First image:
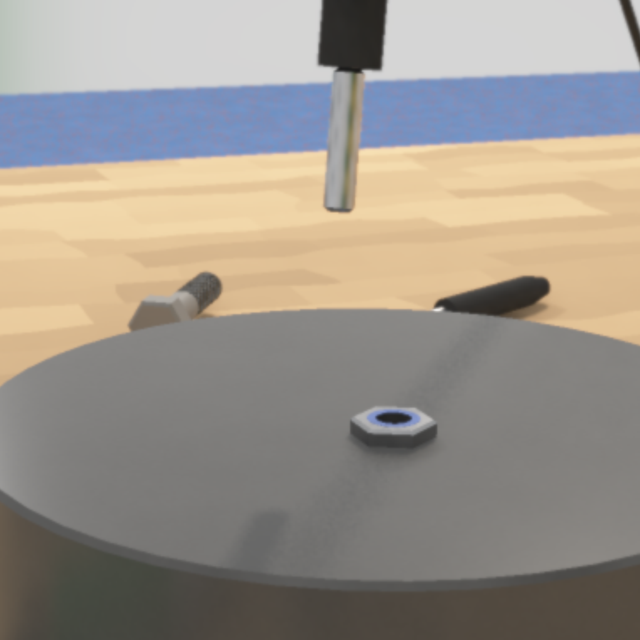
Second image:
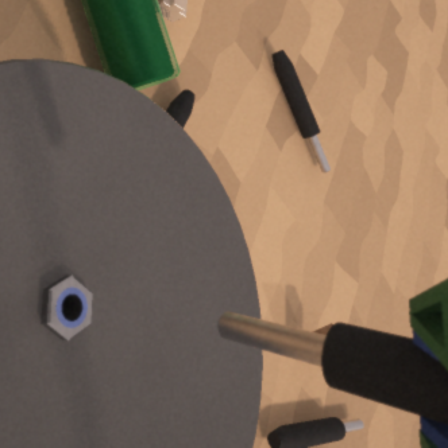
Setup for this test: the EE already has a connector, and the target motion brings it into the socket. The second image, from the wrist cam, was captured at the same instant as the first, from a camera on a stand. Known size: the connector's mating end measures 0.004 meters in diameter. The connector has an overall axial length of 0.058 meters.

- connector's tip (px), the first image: [338, 212]
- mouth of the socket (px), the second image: [72, 307]
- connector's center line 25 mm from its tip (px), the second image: [394, 370]
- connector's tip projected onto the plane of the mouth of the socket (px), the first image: [335, 399]
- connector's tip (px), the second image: [223, 324]
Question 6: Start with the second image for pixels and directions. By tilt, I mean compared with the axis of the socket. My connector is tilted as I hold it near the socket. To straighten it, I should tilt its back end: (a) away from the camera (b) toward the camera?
b
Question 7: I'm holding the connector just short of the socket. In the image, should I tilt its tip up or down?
Down
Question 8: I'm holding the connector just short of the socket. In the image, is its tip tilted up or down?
Up
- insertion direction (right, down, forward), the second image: [-0.64, 0.21, 0.74]
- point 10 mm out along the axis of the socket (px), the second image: [109, 308]
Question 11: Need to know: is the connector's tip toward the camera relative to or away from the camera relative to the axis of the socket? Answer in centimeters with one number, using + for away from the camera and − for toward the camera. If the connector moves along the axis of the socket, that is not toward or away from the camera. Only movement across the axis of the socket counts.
1.02
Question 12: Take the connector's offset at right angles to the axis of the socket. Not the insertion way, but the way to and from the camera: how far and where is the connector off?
10.2 mm too far from the camera
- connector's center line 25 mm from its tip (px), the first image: [353, 11]
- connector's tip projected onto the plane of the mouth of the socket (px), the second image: [116, 318]
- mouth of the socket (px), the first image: [393, 418]
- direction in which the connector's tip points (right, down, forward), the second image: [-0.66, 0.04, 0.75]
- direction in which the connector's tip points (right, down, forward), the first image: [-0.08, 0.99, 0.10]
